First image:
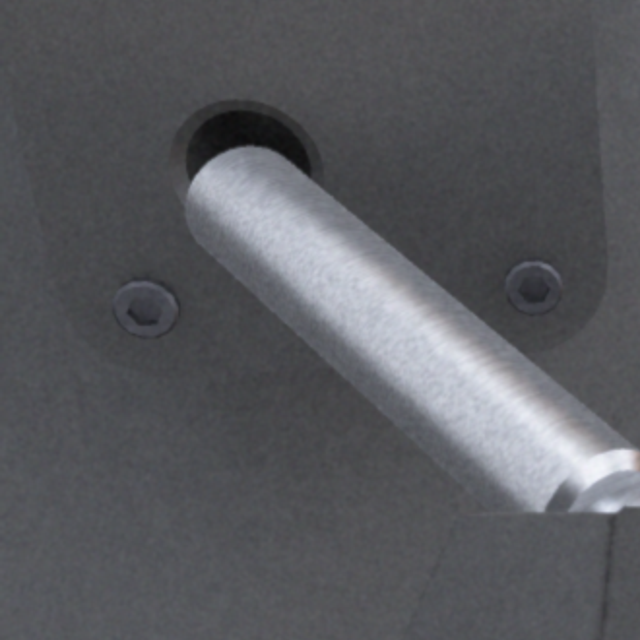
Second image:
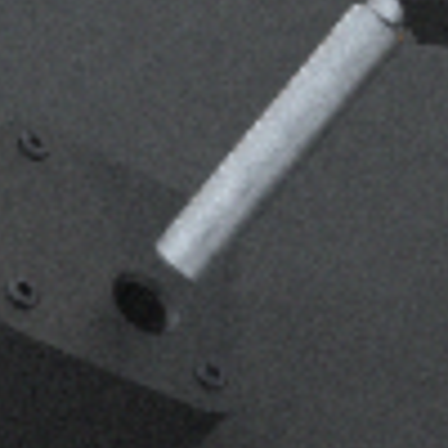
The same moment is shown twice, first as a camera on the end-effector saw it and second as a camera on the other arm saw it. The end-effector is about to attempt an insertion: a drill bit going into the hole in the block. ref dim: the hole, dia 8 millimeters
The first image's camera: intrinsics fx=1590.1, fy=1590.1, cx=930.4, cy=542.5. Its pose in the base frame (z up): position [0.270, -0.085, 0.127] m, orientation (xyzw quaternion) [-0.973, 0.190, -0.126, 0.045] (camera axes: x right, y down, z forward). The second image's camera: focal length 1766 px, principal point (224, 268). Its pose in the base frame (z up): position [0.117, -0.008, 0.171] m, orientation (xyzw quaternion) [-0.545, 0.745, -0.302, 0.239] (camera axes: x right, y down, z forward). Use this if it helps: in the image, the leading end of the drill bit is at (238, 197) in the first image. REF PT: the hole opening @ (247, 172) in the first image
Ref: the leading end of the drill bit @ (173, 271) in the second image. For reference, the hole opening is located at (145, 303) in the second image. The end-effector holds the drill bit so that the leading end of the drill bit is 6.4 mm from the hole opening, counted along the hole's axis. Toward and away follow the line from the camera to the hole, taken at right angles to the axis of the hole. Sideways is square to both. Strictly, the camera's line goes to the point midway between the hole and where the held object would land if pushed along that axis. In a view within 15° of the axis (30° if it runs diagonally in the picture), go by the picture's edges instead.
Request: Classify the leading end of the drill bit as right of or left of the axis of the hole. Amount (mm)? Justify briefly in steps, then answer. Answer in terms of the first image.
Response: Leading end at (238, 197), hole at (247, 172)
Gap along the axis ≈ 6.4 mm
Pushed straight in, it lands at (249, 171)
Its miss has a component of 0.8 px right
Scale that way ≈ 16.33 px/mm
Offset = 0.8 / 16.33 = 0.0 mm
=> 0.0 mm

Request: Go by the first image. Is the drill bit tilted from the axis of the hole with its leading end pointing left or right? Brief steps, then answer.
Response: Leading end at (238, 197)
30 mm back along its center line: (505, 430)
If it were straight, that would be at (171, 372)
The difference has a component of 339.1 px right
At about 20.34 px/mm, that's 339.1 / 20.34 = 16.7 mm
Its rear end leans asin(16.7 / 30) = 34° that way, so its leading end points left
=> Left

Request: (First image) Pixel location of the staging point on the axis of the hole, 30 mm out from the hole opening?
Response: (187, 327)

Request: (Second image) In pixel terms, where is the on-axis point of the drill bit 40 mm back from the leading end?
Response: (385, 16)

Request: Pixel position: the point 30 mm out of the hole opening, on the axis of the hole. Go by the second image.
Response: (287, 148)

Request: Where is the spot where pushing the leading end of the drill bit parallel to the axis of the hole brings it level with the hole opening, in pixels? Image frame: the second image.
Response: (145, 302)
